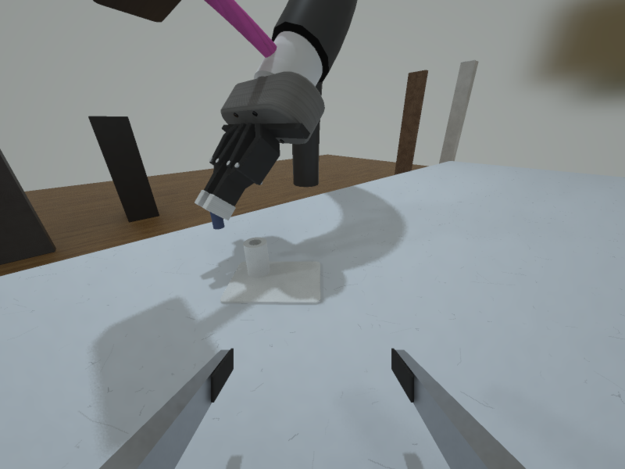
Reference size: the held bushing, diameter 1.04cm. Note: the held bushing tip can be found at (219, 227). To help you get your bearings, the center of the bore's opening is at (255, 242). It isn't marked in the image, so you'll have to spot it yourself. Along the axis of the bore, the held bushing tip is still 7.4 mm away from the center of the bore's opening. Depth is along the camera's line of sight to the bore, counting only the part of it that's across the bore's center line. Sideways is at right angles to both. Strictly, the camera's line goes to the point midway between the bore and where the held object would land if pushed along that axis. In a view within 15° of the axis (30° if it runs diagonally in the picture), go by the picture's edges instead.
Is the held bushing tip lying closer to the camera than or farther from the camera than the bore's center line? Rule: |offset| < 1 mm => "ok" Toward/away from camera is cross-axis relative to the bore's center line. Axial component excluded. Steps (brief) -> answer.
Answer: Bottom at (219, 227), bore at (255, 242)
Gap along the axis ≈ 7.4 mm
Pushed straight in, it lands at (220, 234)
Its miss has a component of 13.5 px farther from the camera
Scale that way ≈ 0.44 px/mm
Offset = 13.5 / 0.44 = 30.7 mm
Final answer: farther
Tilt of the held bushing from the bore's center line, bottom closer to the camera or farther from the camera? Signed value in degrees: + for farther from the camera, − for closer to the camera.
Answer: 0
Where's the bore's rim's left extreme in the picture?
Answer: (248, 243)
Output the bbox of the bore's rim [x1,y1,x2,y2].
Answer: [248, 239, 261, 245]
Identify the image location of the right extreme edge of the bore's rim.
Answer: (261, 241)
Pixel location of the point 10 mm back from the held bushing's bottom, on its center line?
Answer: (217, 217)
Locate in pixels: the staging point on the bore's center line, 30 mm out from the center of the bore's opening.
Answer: (250, 211)
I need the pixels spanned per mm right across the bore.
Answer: 1.1
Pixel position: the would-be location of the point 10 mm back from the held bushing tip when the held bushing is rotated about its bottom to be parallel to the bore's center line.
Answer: (217, 217)
